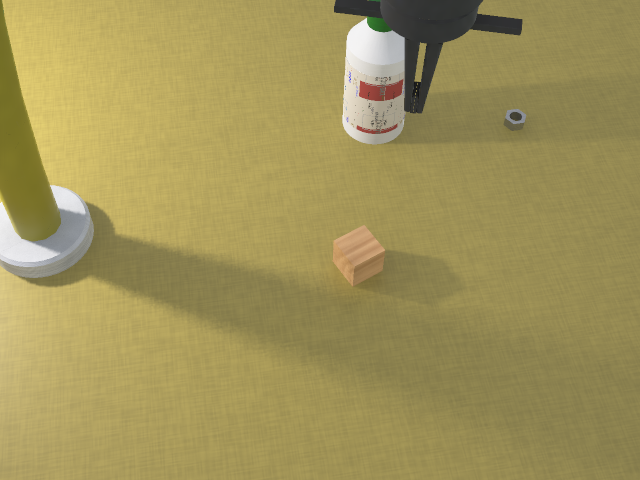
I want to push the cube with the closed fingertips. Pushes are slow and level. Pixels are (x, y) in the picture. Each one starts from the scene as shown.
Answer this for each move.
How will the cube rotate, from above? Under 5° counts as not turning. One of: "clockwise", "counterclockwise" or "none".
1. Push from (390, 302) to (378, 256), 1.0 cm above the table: counterclockwise
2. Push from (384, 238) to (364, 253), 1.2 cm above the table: none
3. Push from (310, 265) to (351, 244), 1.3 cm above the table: clockwise
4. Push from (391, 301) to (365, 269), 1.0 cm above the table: none
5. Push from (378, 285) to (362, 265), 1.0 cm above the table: none
